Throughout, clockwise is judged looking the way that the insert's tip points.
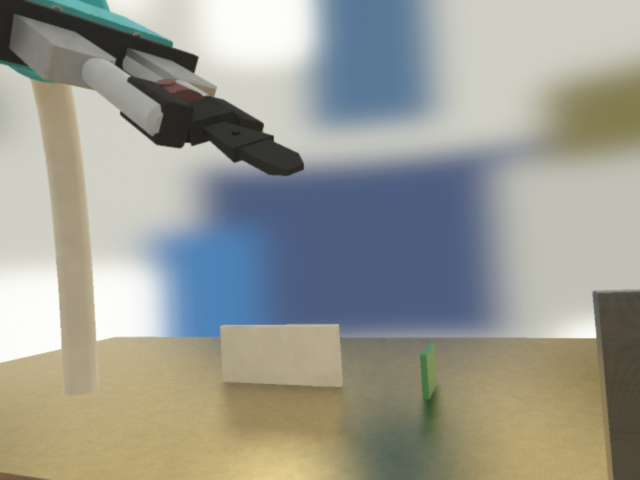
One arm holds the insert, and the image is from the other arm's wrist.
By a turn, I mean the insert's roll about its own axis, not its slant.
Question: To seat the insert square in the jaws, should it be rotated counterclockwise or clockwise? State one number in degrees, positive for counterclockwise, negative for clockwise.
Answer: 23.1

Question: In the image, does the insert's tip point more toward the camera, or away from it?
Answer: Toward

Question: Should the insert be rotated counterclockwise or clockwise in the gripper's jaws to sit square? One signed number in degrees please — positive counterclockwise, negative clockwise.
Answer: 23.1
